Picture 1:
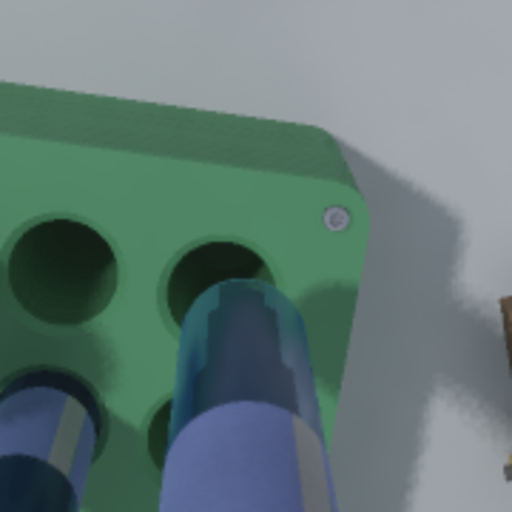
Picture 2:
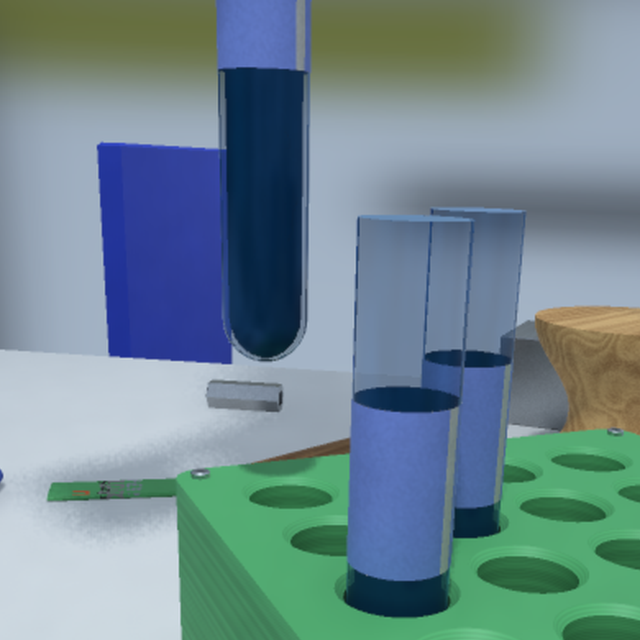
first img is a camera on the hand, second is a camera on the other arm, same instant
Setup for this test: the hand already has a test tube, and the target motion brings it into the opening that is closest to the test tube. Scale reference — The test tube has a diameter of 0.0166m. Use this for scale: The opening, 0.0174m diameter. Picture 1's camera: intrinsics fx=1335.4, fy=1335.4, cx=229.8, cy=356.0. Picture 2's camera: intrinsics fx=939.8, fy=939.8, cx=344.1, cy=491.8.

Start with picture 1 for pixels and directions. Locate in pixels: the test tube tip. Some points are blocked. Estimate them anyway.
(242, 323)
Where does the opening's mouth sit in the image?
(221, 297)
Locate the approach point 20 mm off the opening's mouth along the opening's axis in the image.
(221, 337)
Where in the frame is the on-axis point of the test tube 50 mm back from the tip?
(247, 469)
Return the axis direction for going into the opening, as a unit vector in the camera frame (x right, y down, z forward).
[-0.01, -0.33, 0.95]
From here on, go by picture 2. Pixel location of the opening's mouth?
(291, 491)
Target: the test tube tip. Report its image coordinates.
(265, 360)
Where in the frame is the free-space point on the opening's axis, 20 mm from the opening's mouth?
(291, 397)
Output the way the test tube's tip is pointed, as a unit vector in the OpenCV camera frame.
[-0.02, 0.94, 0.34]
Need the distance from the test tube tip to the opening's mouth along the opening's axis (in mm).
27.5 mm
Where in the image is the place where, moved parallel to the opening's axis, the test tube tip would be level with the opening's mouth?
(265, 490)
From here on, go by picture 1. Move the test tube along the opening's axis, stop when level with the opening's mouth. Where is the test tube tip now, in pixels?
(239, 269)
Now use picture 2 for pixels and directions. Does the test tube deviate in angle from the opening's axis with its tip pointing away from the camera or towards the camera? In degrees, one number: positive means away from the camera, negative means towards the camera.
+1
